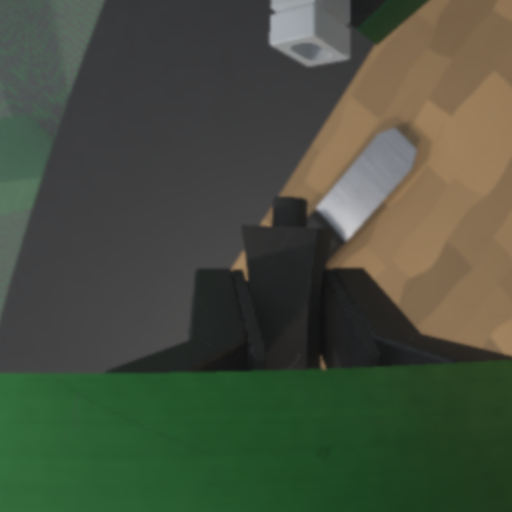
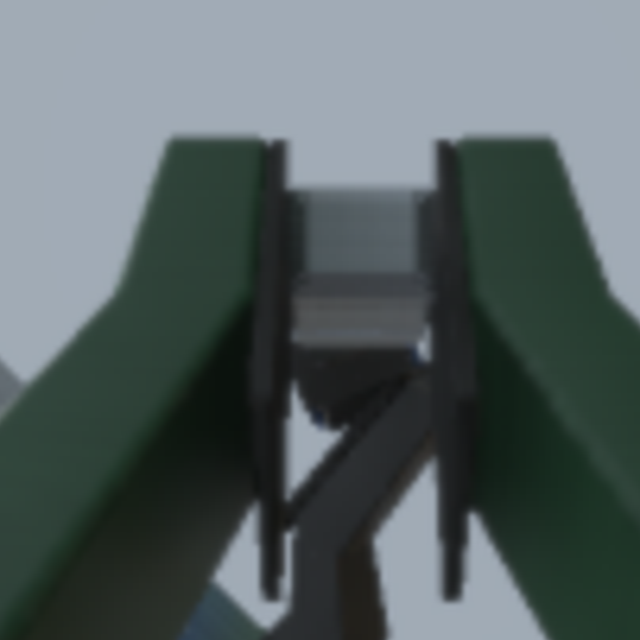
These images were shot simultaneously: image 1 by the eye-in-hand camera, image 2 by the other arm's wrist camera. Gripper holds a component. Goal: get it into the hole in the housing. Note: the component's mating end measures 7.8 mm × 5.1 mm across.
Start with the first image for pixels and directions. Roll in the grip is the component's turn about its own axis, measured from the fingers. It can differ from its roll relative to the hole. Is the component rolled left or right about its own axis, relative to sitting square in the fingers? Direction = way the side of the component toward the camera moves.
left
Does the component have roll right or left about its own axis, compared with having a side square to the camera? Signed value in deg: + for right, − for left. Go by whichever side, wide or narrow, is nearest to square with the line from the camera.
-14.0
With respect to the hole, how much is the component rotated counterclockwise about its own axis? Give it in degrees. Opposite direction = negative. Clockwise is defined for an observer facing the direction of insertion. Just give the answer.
-21.1
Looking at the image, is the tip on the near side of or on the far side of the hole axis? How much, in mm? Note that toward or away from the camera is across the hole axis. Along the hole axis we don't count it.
near side, 1.4 mm
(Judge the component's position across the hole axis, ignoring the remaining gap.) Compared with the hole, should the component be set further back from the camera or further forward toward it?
Further back
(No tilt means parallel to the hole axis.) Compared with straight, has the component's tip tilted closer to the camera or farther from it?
Closer to the camera.
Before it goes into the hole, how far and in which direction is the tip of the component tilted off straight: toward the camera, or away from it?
5.6° toward the camera
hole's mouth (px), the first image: (311, 52)
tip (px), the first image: (290, 198)
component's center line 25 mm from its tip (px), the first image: (283, 343)
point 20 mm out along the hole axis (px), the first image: (307, 157)
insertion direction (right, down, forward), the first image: [0.07, -1.00, -0.03]
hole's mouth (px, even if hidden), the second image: (359, 297)
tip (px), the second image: (335, 335)
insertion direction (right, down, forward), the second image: [0.00, -0.28, -0.96]
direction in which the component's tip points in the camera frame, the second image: [-0.09, -0.25, -0.97]
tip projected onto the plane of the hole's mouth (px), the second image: (333, 283)
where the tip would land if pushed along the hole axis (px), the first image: (296, 48)
